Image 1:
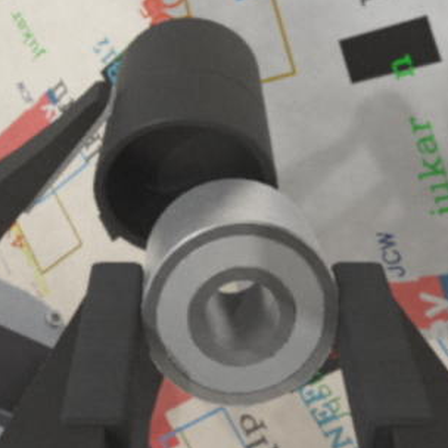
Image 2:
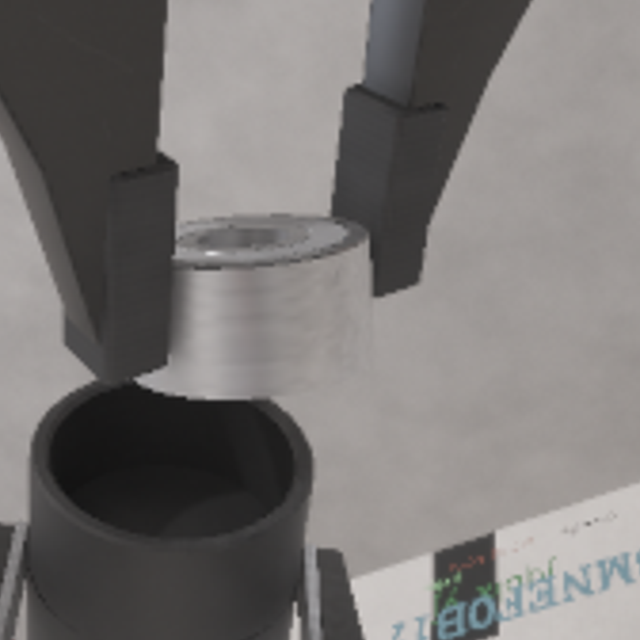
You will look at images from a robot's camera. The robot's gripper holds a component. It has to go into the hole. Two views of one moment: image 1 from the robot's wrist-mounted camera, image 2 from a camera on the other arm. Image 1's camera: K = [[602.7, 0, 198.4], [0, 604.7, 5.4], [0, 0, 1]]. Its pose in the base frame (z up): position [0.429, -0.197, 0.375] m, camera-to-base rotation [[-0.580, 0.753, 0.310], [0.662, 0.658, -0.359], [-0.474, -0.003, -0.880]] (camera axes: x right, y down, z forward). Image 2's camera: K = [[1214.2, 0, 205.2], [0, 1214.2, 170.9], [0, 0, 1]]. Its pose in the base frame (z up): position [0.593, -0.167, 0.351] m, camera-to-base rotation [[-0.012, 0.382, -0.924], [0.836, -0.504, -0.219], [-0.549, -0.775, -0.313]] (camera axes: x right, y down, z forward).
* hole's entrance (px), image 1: (185, 193)
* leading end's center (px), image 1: (231, 261)
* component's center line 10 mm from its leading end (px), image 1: (239, 302)
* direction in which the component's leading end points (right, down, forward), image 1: [-0.05, -0.12, 0.99]
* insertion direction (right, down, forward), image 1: [0.00, -0.44, 0.90]
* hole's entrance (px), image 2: (173, 448)
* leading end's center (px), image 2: (251, 358)
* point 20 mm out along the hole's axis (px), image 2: (186, 288)
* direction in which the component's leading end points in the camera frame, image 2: [0.07, 0.99, 0.14]
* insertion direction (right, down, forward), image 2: [-0.08, 0.90, 0.43]
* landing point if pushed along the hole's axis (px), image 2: (242, 443)
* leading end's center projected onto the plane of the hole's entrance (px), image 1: (228, 207)
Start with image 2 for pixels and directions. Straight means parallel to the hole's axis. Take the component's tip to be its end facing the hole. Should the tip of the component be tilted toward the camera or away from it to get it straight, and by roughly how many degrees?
Away from the camera, 16.8°
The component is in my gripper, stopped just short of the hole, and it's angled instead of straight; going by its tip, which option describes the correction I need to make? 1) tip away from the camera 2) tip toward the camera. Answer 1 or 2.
1
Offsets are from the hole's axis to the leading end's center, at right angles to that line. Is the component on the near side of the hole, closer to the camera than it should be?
No
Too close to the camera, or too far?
Too far.
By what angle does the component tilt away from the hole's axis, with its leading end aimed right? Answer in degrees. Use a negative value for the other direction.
9.3
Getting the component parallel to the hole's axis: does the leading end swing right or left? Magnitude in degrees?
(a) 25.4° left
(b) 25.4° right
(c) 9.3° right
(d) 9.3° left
d
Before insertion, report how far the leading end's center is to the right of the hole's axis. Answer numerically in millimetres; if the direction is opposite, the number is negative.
7
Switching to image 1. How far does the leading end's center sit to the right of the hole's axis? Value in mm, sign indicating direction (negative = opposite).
7
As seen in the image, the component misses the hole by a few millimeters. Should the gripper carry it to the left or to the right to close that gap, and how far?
To the left, 7 mm
